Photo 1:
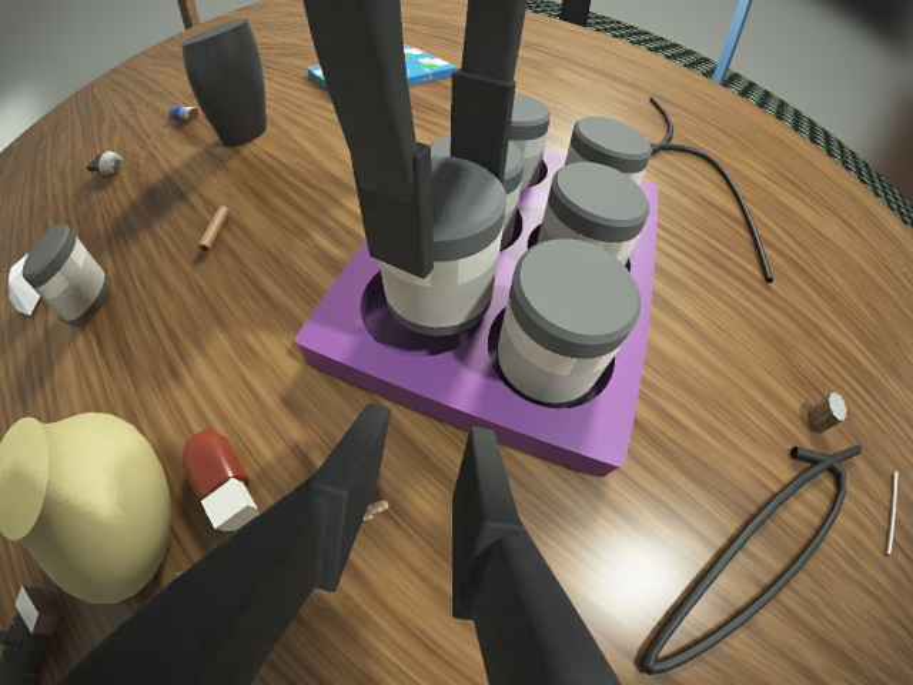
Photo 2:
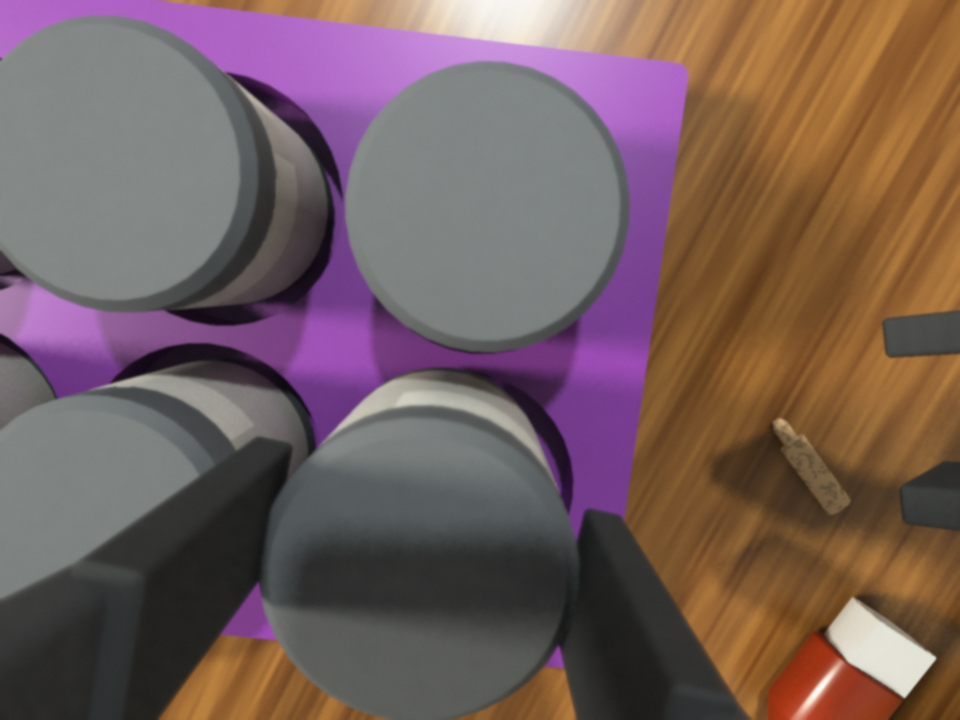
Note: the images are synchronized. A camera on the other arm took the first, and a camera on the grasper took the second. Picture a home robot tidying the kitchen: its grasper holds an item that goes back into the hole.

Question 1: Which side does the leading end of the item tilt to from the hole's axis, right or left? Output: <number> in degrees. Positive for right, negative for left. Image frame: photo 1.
0
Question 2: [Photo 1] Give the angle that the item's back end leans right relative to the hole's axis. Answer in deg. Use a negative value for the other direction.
0
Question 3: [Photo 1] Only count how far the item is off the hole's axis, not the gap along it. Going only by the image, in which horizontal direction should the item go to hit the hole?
Leftward
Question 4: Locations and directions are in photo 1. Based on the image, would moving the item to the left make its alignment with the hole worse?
No
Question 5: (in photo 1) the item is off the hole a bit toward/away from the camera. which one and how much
away, 1 mm
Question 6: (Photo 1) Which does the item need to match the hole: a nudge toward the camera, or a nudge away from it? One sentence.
It needs a nudge toward the camera.
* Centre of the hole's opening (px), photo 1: x=422, y=301
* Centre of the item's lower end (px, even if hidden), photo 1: x=439, y=293
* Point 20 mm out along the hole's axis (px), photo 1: x=420, y=269
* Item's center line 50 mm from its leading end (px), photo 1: x=437, y=198
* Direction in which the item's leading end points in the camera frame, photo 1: [-0.02, 0.52, 0.85]
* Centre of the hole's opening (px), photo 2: x=456, y=486
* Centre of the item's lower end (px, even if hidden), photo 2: x=440, y=463
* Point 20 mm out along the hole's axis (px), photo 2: x=453, y=520
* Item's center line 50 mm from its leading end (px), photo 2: x=420, y=568
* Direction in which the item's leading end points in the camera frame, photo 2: [-0.01, -0.12, 0.99]
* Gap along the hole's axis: 3 mm
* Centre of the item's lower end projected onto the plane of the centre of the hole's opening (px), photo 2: x=441, y=459
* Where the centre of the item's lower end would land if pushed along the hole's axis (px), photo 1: x=439, y=298
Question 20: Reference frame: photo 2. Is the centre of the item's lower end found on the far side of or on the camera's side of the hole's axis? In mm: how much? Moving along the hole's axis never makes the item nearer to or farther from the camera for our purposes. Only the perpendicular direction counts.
Camera's side, 6 mm
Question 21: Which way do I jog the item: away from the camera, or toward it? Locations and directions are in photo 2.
away
